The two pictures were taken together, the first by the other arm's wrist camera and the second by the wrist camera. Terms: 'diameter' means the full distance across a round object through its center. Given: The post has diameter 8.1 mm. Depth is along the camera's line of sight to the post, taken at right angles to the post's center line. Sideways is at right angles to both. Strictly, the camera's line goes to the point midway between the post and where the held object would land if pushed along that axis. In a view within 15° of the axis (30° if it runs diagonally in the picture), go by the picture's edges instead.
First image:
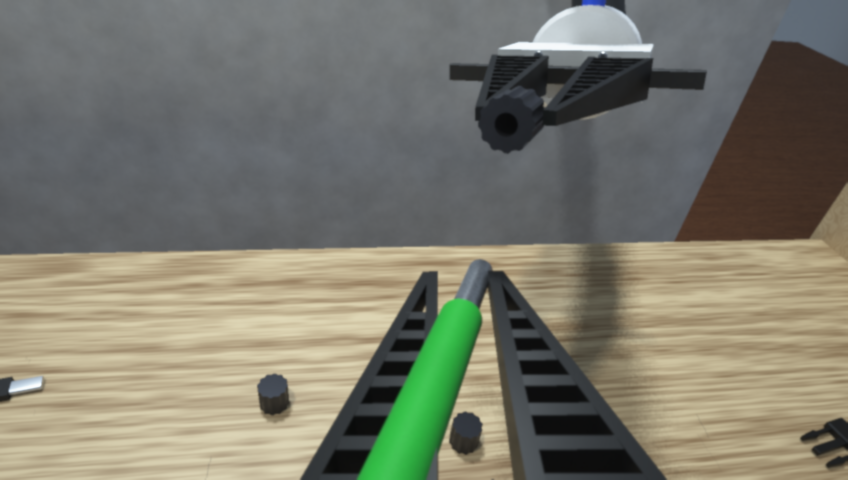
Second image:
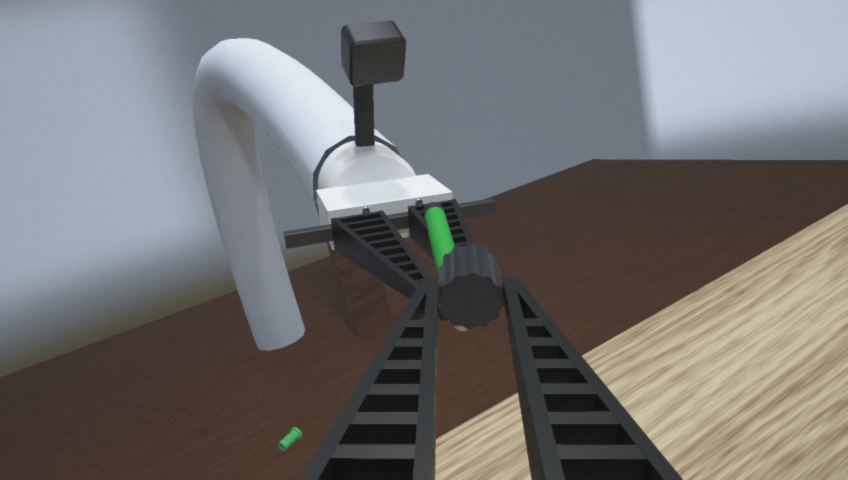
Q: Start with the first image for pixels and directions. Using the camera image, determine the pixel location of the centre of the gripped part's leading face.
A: [506, 124]
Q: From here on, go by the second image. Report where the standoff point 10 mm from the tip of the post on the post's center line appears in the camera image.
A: [467, 339]
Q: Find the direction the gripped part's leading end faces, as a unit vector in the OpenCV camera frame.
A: [0.04, -0.44, 0.90]
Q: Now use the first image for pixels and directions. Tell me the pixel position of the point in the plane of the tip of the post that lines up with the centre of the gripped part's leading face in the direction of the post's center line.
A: [494, 140]
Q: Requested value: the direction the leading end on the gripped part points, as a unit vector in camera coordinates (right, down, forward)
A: [-0.39, 0.38, -0.84]
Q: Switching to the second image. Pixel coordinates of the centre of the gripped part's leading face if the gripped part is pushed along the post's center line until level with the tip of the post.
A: [456, 233]
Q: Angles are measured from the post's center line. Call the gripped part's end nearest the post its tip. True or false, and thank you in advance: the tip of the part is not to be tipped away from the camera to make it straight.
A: True
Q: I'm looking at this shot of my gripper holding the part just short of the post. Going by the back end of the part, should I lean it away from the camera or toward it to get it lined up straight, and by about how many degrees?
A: Away from the camera, 4°
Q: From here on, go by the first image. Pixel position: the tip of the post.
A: [481, 269]
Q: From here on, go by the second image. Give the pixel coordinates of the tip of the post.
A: [463, 324]
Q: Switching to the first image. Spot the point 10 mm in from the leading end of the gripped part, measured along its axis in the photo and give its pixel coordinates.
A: [513, 119]
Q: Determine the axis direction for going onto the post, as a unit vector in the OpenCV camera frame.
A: [-0.26, 0.36, -0.89]
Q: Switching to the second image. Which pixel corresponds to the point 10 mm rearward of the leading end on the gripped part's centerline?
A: [470, 285]
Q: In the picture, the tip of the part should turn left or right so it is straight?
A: left
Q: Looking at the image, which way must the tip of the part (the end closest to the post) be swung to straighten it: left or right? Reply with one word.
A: left
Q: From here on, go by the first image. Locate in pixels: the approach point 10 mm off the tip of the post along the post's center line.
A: [486, 257]
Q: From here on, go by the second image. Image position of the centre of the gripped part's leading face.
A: [468, 270]
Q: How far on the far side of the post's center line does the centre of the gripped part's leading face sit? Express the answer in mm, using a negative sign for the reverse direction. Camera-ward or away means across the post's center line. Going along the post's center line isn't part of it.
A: -42.6
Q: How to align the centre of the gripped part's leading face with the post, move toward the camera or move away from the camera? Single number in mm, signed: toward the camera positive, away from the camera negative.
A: -42.6
